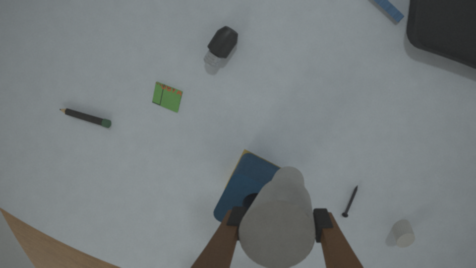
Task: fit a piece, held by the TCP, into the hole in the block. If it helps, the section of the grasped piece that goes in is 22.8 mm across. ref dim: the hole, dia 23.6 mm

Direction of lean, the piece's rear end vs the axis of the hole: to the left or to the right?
Left
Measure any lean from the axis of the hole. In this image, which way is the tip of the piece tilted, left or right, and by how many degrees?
Right, 5 degrees
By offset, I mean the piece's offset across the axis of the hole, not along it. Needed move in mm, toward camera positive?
-27 mm
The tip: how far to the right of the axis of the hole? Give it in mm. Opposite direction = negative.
+23
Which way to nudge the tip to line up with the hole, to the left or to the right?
Left
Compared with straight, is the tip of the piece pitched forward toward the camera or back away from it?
The tip is pitched back away from the camera.
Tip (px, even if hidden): (288, 181)
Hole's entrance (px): (256, 207)
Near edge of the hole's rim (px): (256, 194)
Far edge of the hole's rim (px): (255, 219)
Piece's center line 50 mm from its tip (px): (284, 200)
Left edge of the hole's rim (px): (241, 206)
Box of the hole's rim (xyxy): [241, 194, 270, 219]
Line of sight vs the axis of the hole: 27°
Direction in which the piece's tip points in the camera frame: [0.24, -0.02, 0.97]
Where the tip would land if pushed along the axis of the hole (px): (288, 176)
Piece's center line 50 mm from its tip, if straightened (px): (291, 213)
